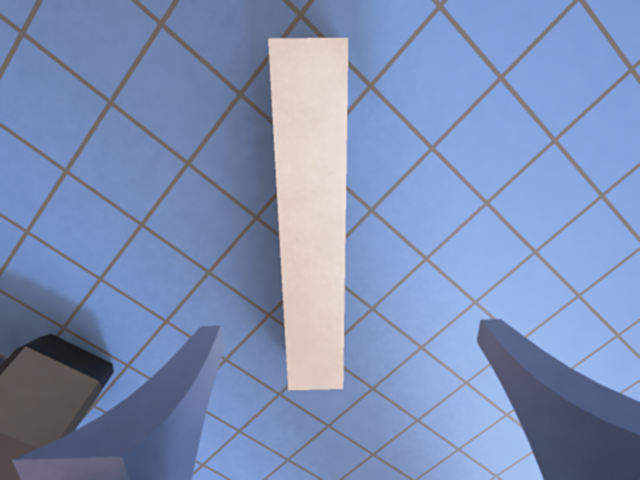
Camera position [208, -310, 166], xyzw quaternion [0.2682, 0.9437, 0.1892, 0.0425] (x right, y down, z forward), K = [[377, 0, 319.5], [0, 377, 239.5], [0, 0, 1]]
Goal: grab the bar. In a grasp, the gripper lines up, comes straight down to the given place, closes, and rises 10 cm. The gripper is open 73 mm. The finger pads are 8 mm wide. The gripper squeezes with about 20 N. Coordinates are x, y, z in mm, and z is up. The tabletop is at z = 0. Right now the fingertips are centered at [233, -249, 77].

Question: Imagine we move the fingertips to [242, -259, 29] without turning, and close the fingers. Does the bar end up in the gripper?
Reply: No.
